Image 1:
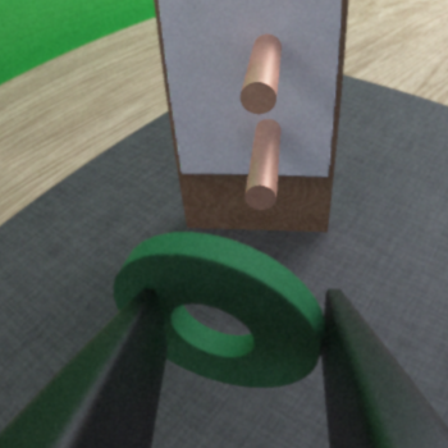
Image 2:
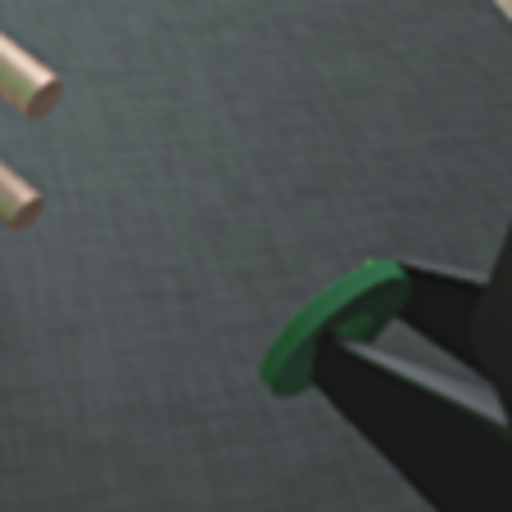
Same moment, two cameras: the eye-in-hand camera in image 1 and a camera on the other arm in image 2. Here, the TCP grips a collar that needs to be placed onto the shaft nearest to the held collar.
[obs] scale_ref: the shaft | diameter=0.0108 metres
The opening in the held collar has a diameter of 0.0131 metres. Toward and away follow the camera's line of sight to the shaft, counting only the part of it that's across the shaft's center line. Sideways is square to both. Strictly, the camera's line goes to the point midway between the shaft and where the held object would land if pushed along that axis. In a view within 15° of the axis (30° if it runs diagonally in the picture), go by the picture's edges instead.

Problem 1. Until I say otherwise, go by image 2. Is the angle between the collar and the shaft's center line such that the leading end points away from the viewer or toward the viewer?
Away
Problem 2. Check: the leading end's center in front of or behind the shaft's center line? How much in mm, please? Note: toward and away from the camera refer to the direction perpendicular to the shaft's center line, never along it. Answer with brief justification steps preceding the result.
Image 2: leading end at (329, 322), shaft at (45, 99)
Image 1: leading end at (220, 310), shaft at (258, 98)
Let g be the gap along the axis, d the offset away from image 2's camera, and s the offset downward in image 2
s ≈ -2.1 mm
In image 2 it looks 67.1 mm out along the axis: 0.86 g + 0.51 d = 67.1
In image 1 it looks -0.4 mm across the axis (right is positive): 0.78 d - 0.63 s = -0.4
Solving: g = 79.3 mm, d = -2.2 mm
Final answer: In front, 2.2 mm
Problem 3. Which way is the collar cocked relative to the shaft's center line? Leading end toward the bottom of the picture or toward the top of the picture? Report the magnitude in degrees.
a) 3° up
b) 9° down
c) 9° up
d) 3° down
c
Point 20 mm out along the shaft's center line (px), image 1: (252, 131)
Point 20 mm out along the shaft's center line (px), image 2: (108, 151)
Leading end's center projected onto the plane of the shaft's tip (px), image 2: (47, 88)
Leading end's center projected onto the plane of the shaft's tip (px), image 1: (258, 89)
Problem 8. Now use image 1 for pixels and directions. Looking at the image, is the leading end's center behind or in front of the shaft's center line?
In front
